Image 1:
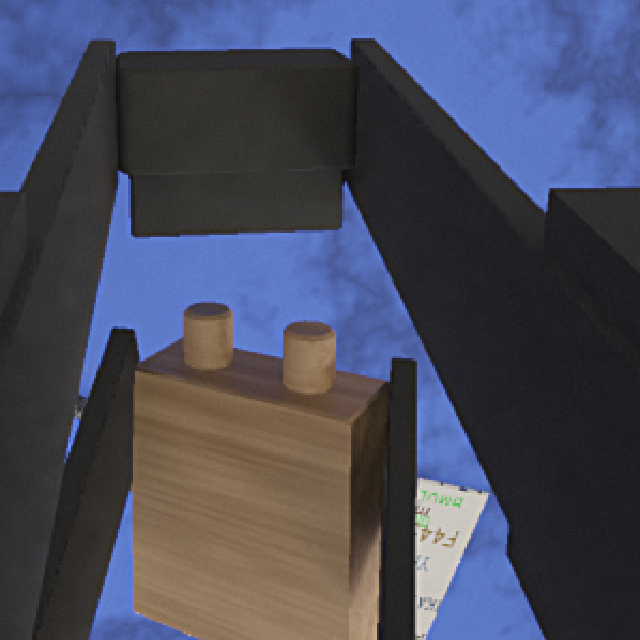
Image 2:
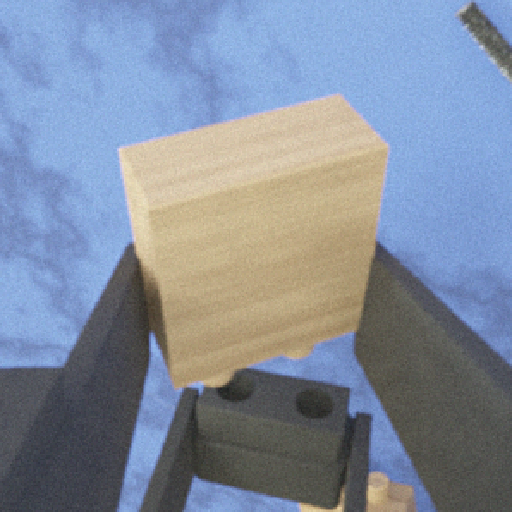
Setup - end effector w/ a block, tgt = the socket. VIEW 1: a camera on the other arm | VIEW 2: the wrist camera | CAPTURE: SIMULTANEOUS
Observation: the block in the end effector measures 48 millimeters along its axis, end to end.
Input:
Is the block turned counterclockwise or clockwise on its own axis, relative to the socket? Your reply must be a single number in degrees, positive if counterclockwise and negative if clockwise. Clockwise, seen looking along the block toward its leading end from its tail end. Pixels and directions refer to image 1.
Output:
36
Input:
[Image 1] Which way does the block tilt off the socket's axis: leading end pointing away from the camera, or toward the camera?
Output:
Away
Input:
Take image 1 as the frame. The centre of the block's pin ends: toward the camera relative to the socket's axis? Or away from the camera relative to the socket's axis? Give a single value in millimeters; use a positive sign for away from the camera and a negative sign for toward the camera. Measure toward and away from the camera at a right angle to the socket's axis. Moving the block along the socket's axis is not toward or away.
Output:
-3
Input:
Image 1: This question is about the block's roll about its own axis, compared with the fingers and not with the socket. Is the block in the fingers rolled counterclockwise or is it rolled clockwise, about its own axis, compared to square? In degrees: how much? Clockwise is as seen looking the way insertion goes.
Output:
Counterclockwise, 19°
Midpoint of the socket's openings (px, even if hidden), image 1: (232, 219)
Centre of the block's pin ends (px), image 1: (256, 318)
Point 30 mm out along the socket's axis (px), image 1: (232, 404)
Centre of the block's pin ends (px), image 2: (255, 358)
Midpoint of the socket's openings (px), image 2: (274, 395)
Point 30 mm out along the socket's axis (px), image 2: (278, 283)
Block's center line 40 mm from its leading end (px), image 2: (253, 192)
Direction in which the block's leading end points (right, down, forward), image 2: [0.04, 0.69, 0.72]
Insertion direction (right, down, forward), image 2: [0.02, 0.76, 0.65]
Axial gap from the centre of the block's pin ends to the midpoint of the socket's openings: 14 mm
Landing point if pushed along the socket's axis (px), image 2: (255, 406)
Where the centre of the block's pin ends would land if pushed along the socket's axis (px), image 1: (257, 227)
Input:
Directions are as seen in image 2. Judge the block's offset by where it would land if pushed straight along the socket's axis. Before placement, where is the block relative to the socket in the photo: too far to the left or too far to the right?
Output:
It's too far to the left.
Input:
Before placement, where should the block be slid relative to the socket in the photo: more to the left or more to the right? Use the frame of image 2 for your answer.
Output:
It should be slid more to the right.
